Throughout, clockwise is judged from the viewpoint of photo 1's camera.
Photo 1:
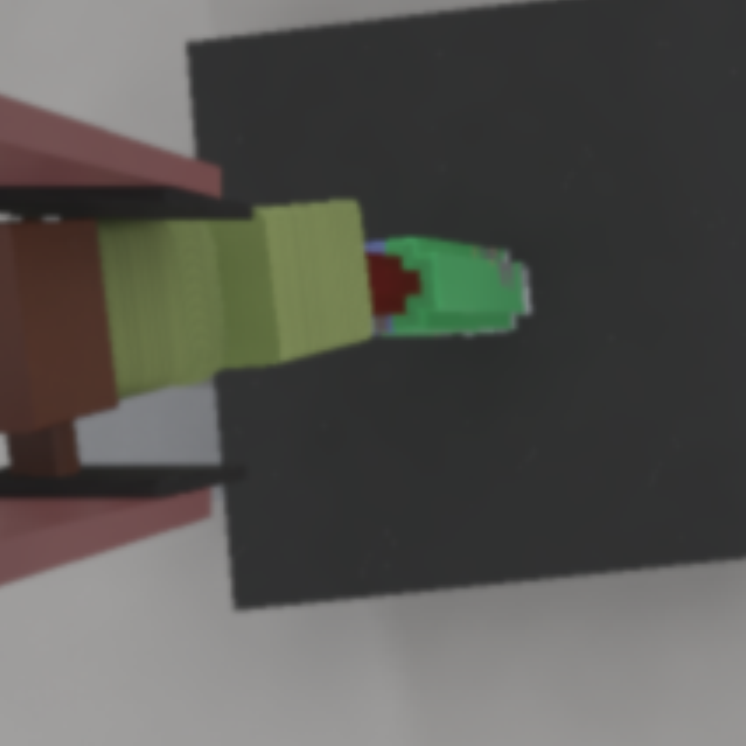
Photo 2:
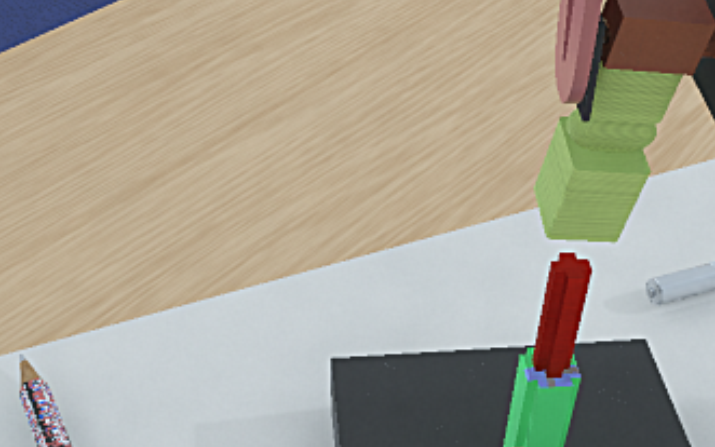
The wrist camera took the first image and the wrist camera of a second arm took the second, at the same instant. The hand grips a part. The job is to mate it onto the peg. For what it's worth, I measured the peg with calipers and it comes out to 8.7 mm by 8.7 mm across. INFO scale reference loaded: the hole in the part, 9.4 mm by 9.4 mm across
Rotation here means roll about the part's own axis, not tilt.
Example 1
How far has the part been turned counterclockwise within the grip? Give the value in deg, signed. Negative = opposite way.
5
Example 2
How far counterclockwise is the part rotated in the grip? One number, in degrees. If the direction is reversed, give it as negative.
5
